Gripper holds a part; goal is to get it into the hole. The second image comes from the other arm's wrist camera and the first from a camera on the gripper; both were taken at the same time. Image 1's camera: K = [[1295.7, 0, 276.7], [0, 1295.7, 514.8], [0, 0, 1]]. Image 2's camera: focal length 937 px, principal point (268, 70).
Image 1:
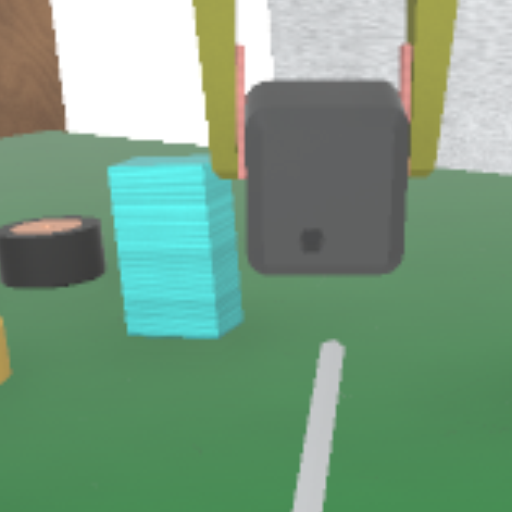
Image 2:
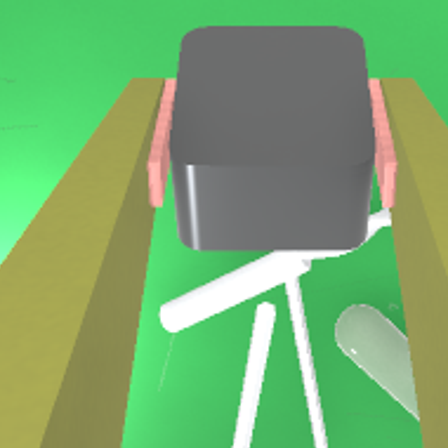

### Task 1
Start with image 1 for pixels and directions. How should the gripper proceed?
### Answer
Tilt the part's tail end 6 deg right, pivoting on its tip. Twist it 24 deg clockwise, as seen from its tail end. Move the part 0.001 m left and 0.001 m towards the camera. Then guide it straight in.
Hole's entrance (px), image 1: (312, 241)
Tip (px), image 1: (332, 351)
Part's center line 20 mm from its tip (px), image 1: (319, 433)
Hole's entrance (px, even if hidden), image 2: (257, 153)
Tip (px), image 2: (266, 309)
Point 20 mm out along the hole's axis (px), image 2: (258, 253)
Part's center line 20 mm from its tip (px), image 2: (252, 382)
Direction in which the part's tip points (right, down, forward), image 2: [0.11, -0.77, -0.63]
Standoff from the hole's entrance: 0.034 m
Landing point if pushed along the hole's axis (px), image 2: (265, 151)
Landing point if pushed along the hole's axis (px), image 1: (319, 244)
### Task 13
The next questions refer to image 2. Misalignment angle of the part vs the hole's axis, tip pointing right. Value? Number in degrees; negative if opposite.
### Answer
+7
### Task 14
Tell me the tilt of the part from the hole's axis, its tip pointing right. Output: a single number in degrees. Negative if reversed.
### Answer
+7
